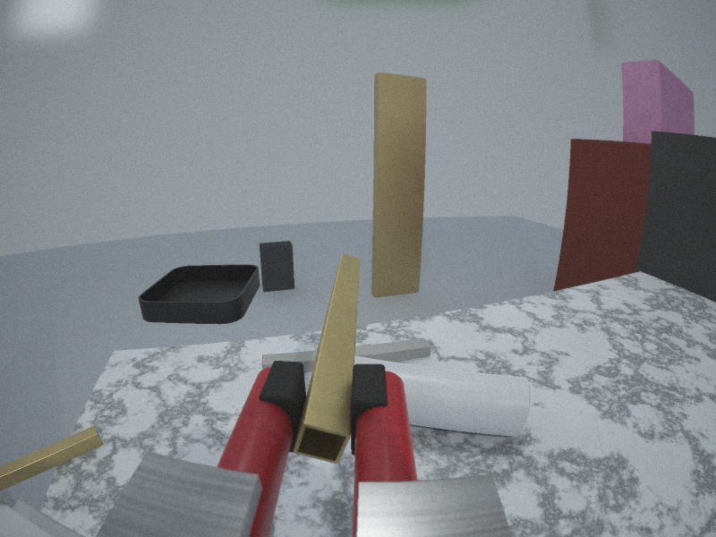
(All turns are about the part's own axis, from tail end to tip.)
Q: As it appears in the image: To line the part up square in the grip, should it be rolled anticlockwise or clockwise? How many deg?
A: 17° anticlockwise
